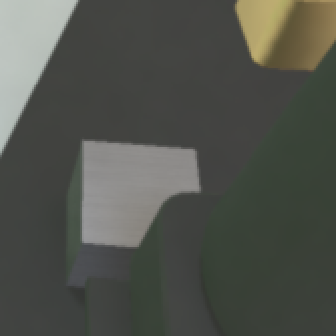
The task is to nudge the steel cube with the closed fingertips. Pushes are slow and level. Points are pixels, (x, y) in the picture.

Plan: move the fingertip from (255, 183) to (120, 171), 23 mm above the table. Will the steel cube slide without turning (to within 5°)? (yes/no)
no
